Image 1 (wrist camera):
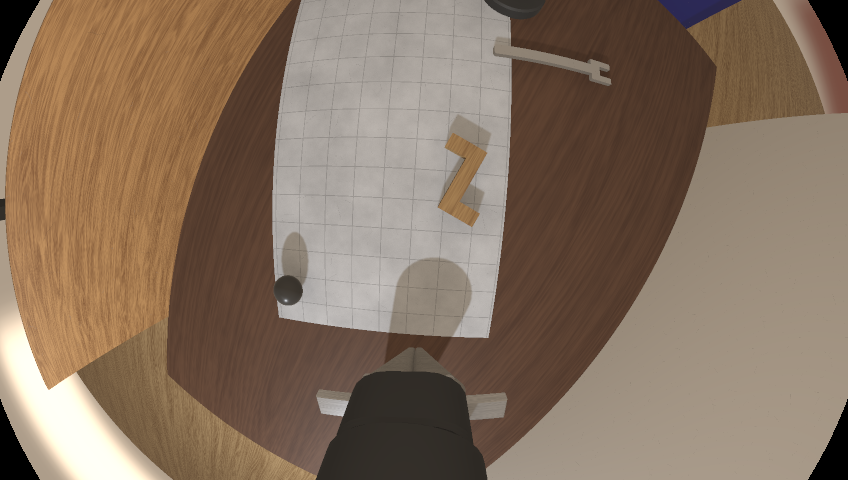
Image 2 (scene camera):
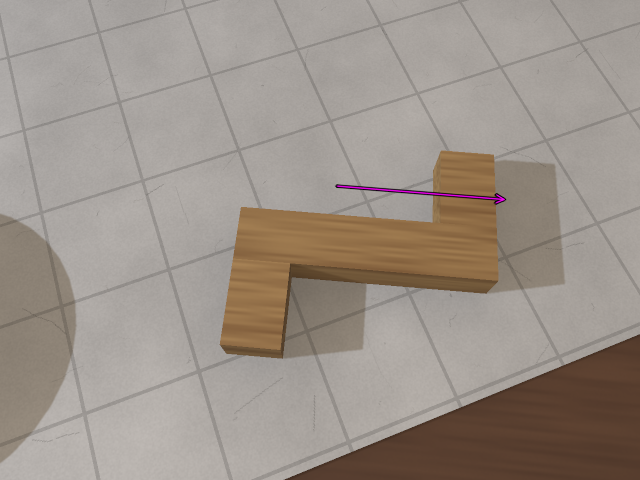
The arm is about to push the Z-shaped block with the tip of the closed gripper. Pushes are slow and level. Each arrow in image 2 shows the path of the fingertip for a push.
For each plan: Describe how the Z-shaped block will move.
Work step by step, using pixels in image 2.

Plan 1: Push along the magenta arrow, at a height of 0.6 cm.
Center of mass: [364, 250]
Path: [337, 186] to [504, 199]
Looking along the push, its line passes 2.4 cm left of the center of mass.
Pushing on the left turns it clockwise.
Answer: It slides, and turns clockwise by about 15° (seen from above).
